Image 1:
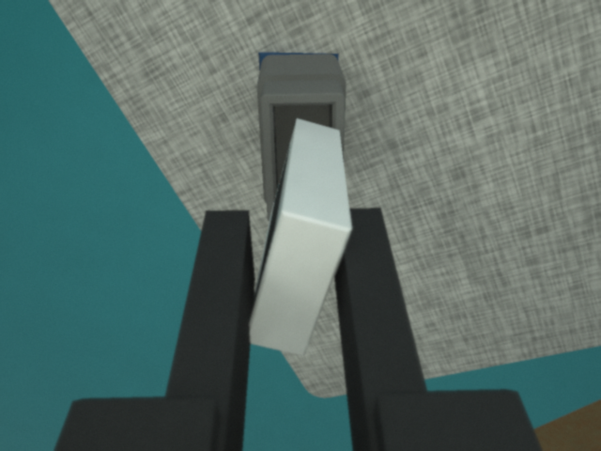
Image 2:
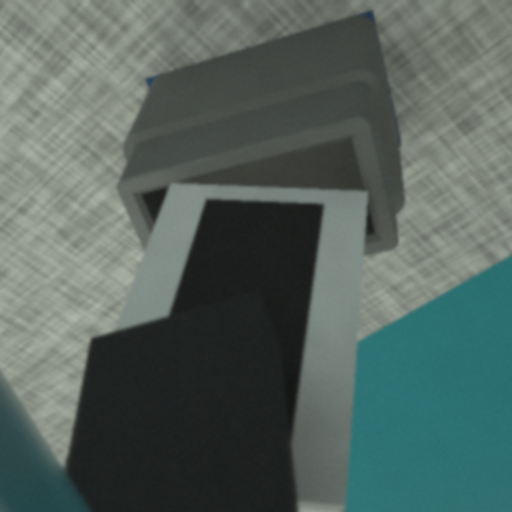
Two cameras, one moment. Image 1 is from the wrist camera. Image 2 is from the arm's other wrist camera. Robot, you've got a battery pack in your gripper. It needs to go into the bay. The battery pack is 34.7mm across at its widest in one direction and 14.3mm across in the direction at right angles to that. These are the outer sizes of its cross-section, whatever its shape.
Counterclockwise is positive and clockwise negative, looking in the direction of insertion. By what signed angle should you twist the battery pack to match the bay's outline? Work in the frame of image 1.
+16°

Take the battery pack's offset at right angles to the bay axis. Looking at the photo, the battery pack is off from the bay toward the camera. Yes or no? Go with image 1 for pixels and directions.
No

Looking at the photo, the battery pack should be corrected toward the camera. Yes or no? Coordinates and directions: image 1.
Yes

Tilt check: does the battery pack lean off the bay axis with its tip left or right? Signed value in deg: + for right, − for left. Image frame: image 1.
3

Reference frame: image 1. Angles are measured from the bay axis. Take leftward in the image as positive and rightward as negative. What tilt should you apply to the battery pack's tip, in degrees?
3°

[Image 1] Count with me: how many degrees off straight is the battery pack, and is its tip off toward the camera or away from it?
4 degrees, away from the camera.

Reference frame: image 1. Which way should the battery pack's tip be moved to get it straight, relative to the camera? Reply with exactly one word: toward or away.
toward

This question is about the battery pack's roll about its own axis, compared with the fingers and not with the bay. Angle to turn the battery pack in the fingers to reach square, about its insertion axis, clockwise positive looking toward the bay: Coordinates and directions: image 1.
-16°

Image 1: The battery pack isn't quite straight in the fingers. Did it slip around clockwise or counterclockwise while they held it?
It slipped around clockwise, 16 degrees.
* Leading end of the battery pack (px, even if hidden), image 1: (303, 172)
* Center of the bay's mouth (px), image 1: (303, 163)
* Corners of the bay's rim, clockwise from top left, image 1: (272, 106), (332, 105), (330, 212), (277, 214)
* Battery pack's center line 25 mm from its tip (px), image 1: (301, 203)
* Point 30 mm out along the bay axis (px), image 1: (306, 206)
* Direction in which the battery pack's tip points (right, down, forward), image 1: [0.04, -0.46, 0.88]
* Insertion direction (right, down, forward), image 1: [-0.02, -0.53, 0.85]
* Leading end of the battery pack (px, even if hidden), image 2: (268, 220)
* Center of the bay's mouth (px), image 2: (258, 216)
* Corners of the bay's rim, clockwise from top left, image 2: (139, 196), (352, 141), (375, 236), (176, 281)
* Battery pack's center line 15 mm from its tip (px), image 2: (258, 270)
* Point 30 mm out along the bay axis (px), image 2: (242, 311)
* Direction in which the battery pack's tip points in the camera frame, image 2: [0.15, -0.71, 0.69]
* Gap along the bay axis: 2.4 mm
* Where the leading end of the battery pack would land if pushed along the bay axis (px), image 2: (269, 213)
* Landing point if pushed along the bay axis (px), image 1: (303, 169)

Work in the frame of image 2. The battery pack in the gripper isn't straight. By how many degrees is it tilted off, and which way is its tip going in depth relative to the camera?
5°, tip toward the camera
